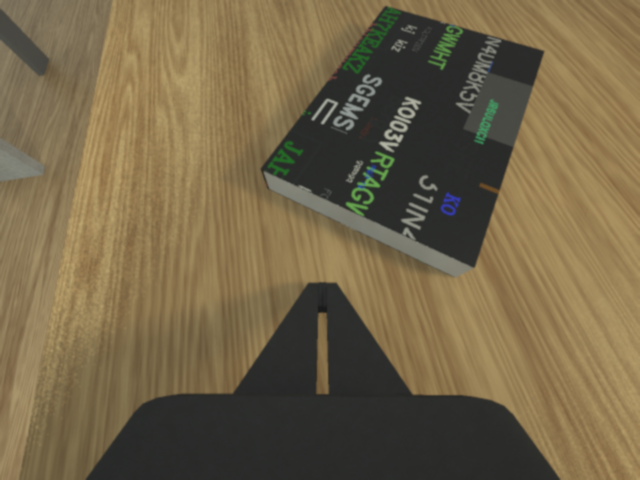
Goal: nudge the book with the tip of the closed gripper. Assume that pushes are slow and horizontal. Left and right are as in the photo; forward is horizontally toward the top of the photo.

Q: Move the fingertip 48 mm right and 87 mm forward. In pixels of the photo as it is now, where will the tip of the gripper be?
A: (390, 161)

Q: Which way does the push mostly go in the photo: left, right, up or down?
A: up

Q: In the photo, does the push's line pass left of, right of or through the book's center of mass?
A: Through it

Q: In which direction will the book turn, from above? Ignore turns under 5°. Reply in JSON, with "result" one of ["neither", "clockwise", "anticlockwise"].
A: {"result": "neither"}
